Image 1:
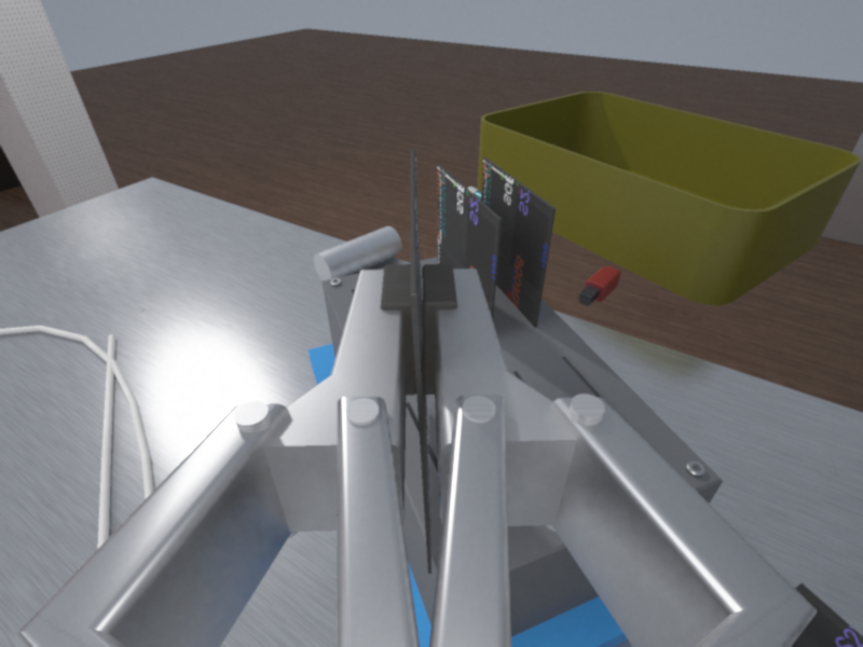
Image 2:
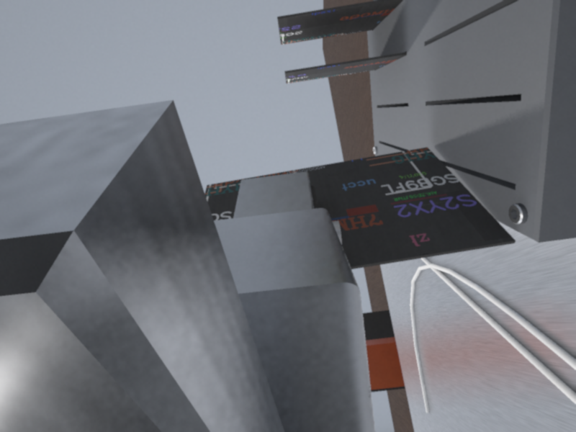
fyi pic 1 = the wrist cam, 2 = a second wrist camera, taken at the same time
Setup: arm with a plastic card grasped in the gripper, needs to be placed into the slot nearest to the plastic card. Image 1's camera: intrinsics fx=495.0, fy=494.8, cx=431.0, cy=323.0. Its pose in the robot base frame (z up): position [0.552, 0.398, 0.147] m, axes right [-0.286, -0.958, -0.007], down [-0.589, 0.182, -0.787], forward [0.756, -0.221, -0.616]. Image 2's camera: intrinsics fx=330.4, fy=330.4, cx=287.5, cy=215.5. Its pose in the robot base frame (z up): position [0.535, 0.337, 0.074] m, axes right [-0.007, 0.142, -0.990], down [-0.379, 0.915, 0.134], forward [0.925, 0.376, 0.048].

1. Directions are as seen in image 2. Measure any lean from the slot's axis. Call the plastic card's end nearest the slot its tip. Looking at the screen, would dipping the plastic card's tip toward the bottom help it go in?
Yes

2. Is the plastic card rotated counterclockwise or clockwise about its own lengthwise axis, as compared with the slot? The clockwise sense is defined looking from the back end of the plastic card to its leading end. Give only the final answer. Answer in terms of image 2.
Clockwise

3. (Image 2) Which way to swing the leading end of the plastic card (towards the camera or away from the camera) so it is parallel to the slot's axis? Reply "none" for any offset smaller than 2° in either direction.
none

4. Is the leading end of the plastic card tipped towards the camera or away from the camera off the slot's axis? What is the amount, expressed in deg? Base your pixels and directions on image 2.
Away, 1°

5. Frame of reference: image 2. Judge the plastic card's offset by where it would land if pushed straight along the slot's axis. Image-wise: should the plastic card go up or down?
Up

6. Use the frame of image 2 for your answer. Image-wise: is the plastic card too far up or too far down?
Too far down

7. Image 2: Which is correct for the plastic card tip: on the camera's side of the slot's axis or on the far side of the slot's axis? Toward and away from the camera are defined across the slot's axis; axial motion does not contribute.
Camera's side

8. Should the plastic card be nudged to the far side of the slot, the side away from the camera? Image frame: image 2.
Yes
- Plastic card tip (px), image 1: [427, 478]
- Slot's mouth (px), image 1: [437, 465]
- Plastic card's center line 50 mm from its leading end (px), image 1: [420, 352]
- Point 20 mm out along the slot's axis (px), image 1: [437, 421]
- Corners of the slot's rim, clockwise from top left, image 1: [405, 405], [410, 403], [478, 544], [472, 546]
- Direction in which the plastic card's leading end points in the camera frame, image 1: [0.02, 0.77, 0.64]
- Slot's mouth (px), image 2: [460, 168]
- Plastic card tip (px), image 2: [462, 185]
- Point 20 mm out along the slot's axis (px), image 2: [397, 177]
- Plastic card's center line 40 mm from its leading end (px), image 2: [336, 206]
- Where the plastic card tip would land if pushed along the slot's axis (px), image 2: [465, 184]
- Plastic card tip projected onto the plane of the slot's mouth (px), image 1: [427, 480]

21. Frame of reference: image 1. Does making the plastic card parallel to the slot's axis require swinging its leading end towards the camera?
Yes

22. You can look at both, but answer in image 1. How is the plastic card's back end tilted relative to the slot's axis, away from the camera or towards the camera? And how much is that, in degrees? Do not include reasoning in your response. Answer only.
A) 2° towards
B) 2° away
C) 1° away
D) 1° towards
A
